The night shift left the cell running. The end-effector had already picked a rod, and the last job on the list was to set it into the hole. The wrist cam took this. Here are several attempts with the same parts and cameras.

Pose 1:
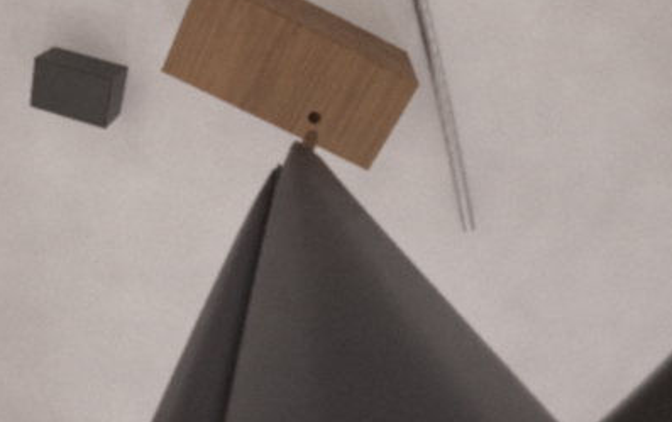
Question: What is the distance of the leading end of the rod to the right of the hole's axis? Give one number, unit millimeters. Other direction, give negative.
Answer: +0.1
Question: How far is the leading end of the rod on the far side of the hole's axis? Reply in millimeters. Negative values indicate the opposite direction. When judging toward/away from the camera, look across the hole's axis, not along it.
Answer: -2.1

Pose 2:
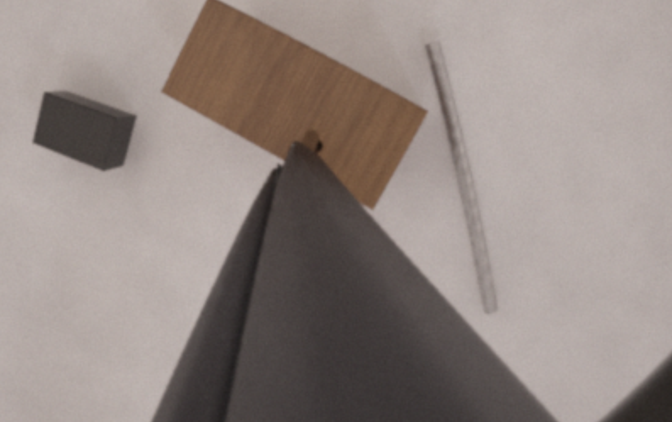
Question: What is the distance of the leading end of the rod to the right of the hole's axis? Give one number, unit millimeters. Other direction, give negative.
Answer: -0.3
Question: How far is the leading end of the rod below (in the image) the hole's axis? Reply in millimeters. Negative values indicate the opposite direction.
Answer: -3.6

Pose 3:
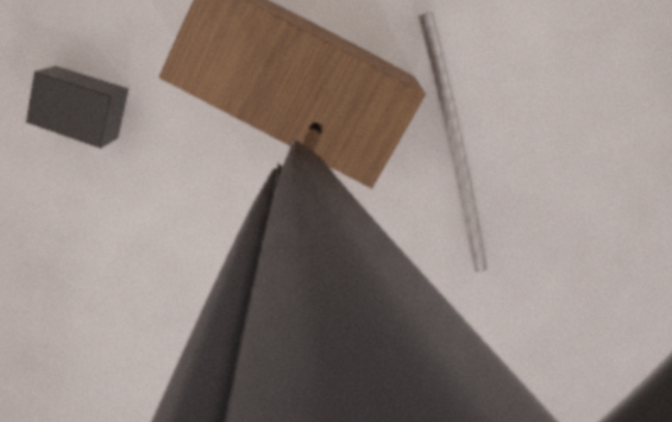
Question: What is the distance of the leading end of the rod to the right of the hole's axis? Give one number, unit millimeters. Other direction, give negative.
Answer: 0.0
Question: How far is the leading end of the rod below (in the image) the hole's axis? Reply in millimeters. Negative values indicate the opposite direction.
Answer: 0.0

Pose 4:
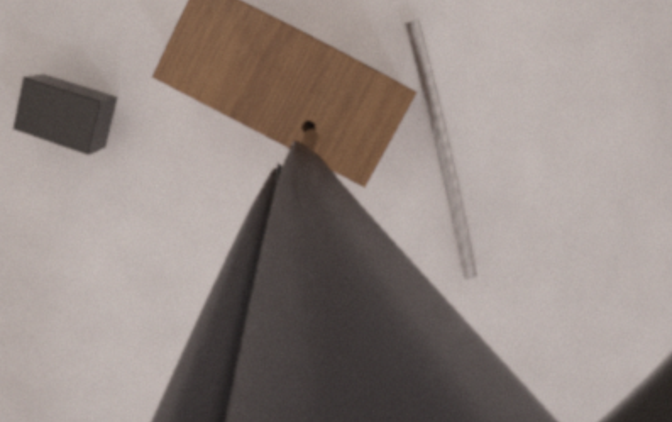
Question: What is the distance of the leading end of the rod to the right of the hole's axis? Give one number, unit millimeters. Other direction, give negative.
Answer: +1.5
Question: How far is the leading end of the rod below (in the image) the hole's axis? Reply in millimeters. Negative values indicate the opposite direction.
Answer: +1.1

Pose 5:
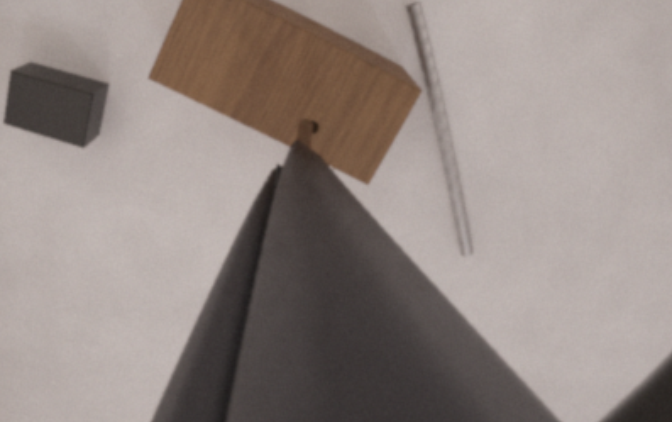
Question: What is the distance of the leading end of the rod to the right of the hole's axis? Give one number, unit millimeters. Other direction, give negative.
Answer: -2.0
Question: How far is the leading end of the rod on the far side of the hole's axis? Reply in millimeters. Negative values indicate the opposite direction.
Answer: -3.1

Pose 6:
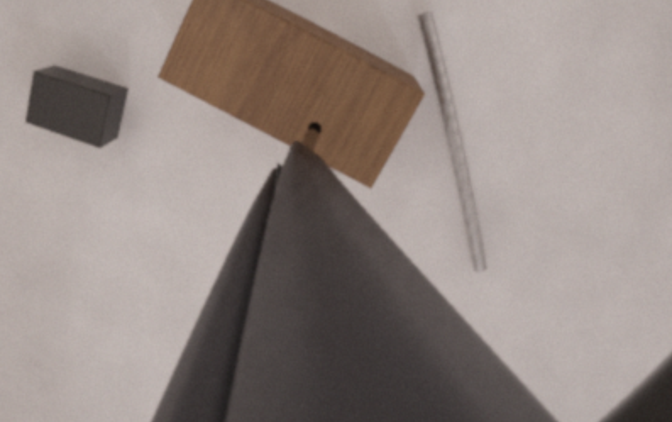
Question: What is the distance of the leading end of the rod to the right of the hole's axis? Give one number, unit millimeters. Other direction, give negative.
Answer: 0.0
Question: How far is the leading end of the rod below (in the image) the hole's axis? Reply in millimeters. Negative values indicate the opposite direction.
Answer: 0.0

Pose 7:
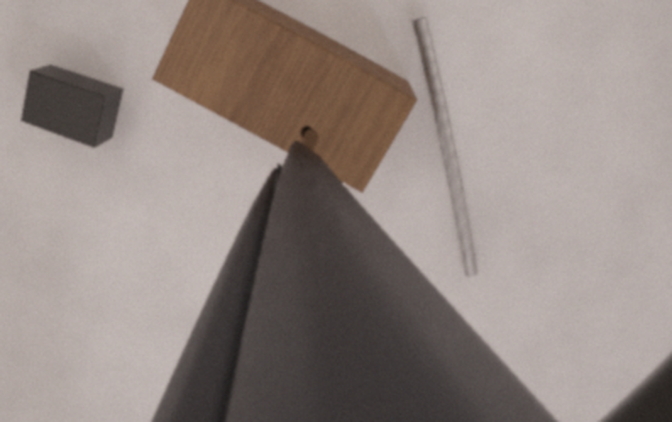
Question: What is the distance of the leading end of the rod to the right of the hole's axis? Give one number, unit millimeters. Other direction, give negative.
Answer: +2.6
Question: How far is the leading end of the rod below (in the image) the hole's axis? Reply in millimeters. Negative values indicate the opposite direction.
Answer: -1.5

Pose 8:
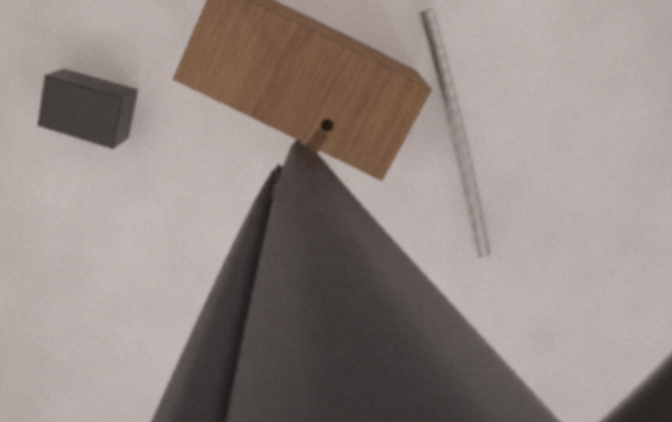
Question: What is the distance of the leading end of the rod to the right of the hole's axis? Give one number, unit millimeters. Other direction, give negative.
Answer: -1.5
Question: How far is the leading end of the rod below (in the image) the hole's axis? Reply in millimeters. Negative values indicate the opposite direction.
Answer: -1.0
